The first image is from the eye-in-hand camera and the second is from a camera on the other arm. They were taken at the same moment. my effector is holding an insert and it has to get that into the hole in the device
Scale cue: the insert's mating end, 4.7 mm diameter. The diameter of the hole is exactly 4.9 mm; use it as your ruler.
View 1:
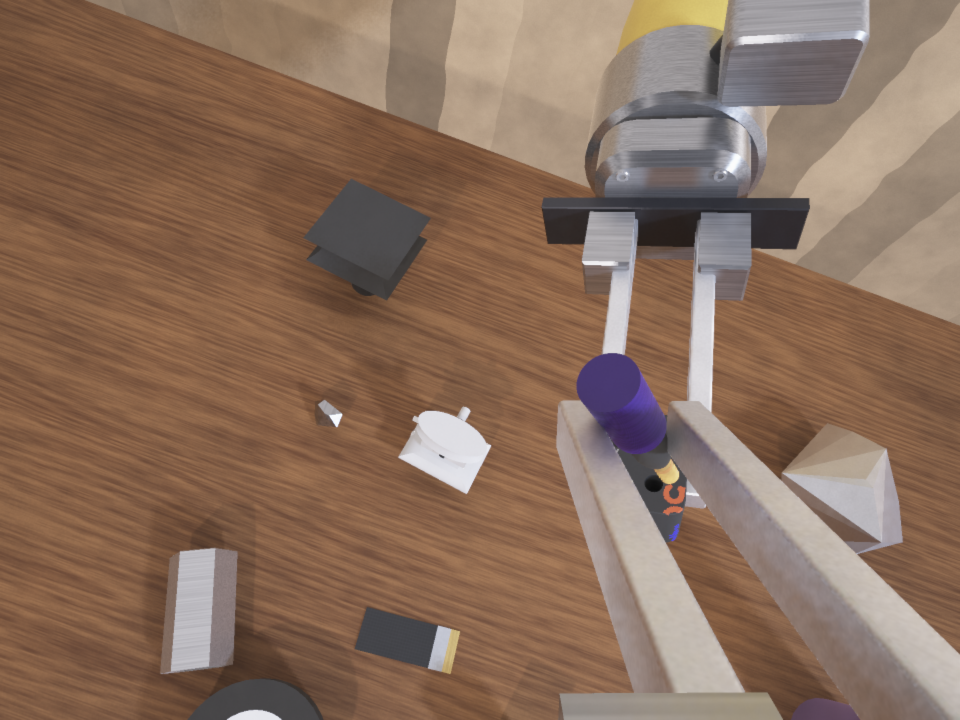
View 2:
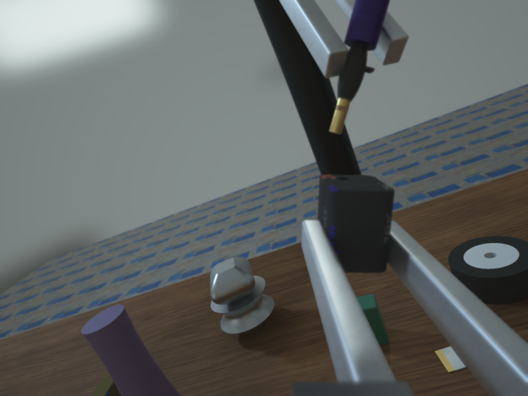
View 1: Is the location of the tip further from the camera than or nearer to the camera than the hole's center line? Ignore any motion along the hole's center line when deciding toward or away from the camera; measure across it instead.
Nearer
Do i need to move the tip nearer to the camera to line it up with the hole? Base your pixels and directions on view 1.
No
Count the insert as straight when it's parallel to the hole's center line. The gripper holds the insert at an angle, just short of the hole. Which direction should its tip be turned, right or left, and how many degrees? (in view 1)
Left, 13.5 degrees
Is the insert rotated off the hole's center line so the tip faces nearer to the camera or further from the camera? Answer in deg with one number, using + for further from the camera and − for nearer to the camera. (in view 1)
4.0
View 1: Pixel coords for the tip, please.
(669, 474)
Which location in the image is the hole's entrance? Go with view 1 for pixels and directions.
(653, 483)
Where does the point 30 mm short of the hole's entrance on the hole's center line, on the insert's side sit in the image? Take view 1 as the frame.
(657, 440)
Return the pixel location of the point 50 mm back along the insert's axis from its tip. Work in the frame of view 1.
(614, 391)
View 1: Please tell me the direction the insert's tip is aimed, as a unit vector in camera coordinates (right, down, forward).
[0.44, 0.45, 0.78]
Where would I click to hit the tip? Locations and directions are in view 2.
(335, 132)
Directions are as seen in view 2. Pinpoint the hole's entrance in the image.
(343, 178)
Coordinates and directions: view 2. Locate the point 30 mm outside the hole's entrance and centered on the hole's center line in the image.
(348, 96)
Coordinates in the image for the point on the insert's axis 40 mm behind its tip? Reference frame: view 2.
(366, 22)
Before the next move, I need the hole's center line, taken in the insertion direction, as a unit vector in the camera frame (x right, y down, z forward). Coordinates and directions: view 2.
[-0.01, 0.97, 0.25]
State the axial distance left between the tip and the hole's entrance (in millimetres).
16.9 mm
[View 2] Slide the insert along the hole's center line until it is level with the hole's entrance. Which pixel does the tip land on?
(332, 176)
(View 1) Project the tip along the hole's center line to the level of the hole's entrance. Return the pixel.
(666, 496)
